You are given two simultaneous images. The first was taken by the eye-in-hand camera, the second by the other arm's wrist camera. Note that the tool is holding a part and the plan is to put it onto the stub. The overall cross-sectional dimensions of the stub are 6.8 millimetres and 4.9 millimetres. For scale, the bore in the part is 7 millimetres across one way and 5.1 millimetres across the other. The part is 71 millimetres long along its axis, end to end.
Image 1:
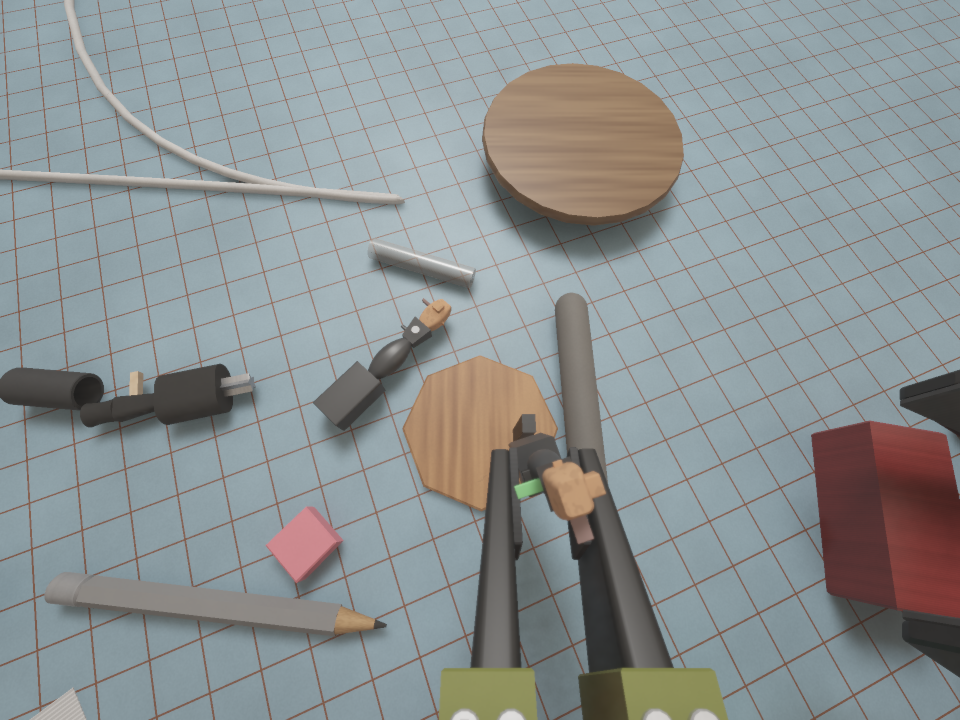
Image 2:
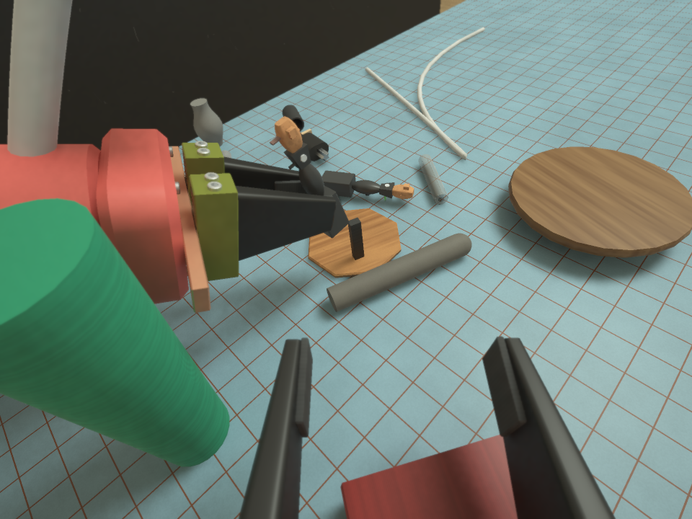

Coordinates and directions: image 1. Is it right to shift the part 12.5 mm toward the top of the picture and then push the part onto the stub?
No. Swing the part's top 3° to the right and 12° toward the top of the picture, pivoting on its bottom. Turn it 18° clockwise, as seen from its top. Then make that move, and push it straight on.
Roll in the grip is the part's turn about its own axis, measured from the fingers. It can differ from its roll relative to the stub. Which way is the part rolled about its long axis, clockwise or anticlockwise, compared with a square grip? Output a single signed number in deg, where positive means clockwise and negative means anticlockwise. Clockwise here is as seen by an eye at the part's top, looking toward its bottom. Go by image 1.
-18
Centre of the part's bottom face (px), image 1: (531, 457)
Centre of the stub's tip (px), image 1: (529, 423)
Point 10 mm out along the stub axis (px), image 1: (533, 417)
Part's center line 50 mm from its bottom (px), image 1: (555, 479)
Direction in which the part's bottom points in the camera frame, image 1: [0.01, 0.13, 0.99]
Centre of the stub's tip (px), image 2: (354, 221)
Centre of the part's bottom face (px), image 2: (334, 226)
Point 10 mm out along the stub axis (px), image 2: (352, 208)
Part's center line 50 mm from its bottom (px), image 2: (300, 158)
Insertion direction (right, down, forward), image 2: [0.10, 0.66, 0.74]
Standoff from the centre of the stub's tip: 2.0 mm
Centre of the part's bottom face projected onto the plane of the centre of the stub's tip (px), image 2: (335, 228)
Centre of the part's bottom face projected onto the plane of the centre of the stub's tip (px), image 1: (530, 458)
